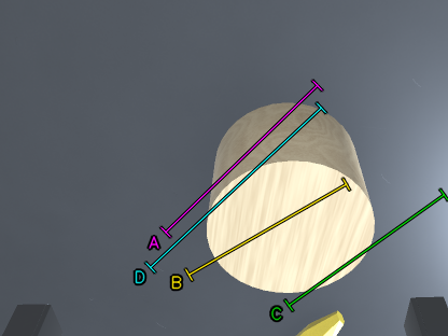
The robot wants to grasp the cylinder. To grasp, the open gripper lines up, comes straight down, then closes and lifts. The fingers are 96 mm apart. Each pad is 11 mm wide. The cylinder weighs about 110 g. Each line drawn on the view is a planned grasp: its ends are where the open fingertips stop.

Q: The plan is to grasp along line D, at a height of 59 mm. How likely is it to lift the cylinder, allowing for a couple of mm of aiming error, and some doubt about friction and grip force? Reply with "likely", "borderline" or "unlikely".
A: unlikely
